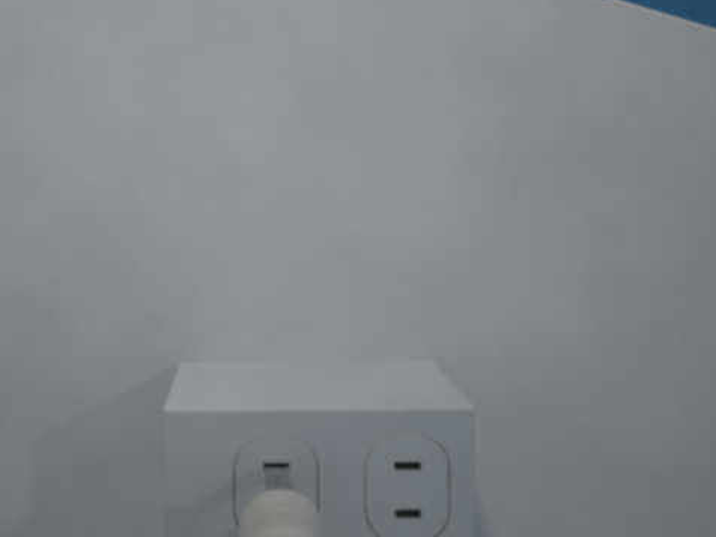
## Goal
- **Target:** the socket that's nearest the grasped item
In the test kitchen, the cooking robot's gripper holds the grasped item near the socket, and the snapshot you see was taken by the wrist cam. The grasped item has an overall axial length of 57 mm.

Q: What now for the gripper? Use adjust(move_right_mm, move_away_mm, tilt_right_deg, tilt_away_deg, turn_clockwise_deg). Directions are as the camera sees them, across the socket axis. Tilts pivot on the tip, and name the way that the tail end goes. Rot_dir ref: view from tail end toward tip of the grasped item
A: adjust(0.0, 0.0, 0, 0, 0)
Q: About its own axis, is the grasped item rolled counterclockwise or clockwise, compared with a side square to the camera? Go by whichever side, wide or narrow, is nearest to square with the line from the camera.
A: clockwise
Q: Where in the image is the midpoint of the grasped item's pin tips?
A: [276, 493]
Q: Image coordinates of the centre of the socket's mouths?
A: [276, 490]
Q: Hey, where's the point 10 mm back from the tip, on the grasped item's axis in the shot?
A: [278, 522]
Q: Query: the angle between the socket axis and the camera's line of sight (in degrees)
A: 34
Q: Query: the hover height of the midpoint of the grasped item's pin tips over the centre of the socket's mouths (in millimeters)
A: 1.3
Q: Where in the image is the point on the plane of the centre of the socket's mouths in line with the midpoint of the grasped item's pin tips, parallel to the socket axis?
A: [276, 490]
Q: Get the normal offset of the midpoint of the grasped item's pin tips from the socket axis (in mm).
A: 0.0
